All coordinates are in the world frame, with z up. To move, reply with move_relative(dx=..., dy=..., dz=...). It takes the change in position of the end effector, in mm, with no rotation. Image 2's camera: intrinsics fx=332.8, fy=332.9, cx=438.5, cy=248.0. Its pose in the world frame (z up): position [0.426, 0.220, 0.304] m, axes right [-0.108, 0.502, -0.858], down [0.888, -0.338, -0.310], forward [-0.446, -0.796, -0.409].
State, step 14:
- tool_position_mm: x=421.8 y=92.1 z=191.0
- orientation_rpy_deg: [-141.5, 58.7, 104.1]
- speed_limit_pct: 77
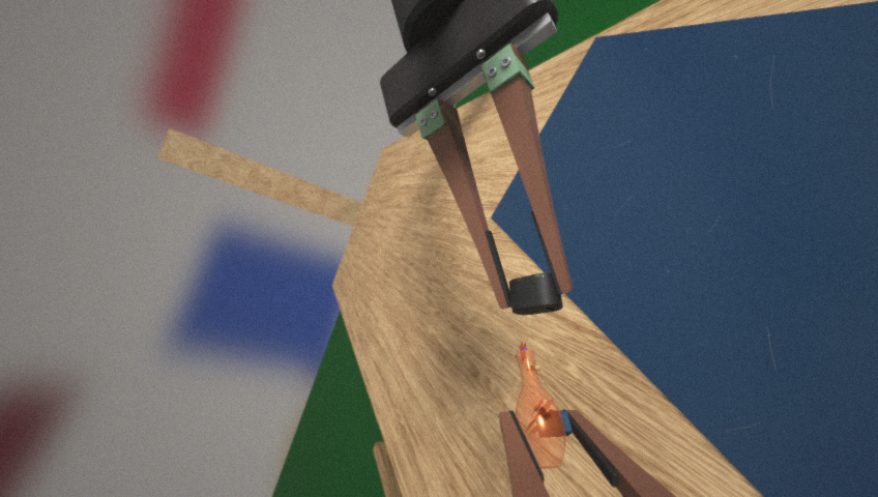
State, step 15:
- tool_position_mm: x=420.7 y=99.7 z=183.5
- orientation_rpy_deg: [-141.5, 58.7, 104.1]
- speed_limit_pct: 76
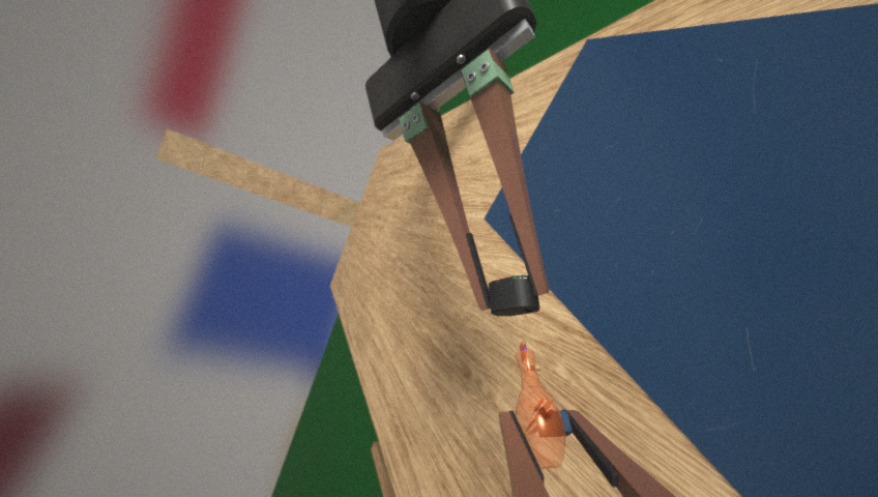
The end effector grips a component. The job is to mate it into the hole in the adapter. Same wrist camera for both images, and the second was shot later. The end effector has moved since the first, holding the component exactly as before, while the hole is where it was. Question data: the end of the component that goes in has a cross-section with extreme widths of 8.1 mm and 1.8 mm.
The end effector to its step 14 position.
move_relative(dx=1.1, dy=-7.6, dz=7.5)
